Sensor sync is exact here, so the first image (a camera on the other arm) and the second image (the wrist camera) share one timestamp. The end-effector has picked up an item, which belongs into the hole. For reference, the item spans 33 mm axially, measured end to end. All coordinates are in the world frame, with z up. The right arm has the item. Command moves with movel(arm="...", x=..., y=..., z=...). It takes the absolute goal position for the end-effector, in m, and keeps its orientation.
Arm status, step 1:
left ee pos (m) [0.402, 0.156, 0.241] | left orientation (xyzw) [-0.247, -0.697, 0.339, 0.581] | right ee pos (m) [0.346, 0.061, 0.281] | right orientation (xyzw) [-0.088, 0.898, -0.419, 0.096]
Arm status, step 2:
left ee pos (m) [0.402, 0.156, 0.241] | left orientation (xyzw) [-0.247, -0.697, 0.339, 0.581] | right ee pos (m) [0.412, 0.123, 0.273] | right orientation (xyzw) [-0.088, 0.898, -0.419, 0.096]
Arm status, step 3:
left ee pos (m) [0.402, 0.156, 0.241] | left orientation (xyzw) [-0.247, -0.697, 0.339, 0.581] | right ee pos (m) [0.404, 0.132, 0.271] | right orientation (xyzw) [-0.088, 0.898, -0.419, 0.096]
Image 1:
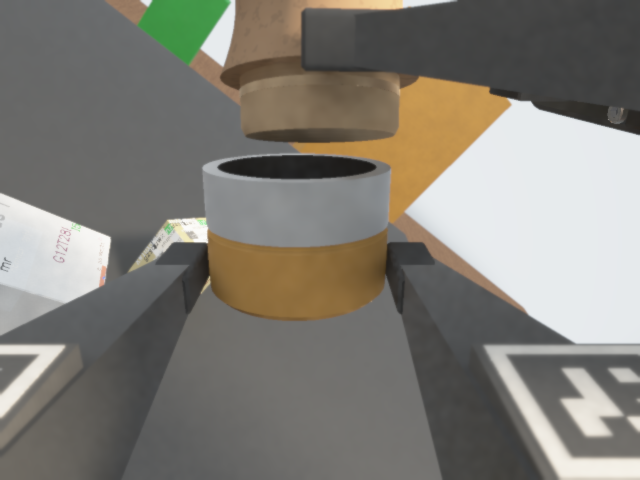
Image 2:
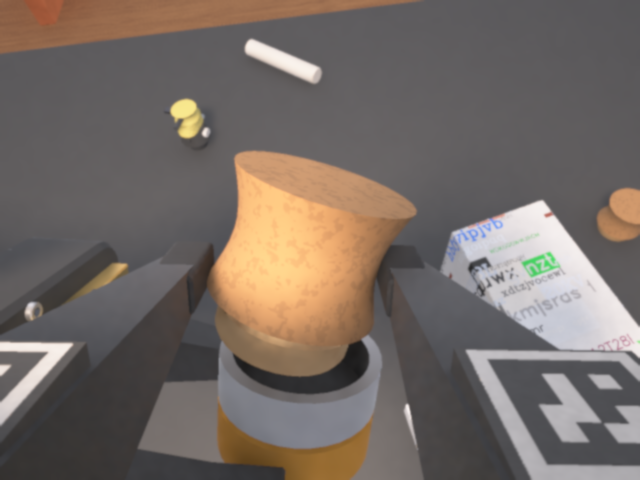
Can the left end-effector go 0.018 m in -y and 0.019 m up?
movel(arm="left", x=0.402, y=0.138, z=0.260)
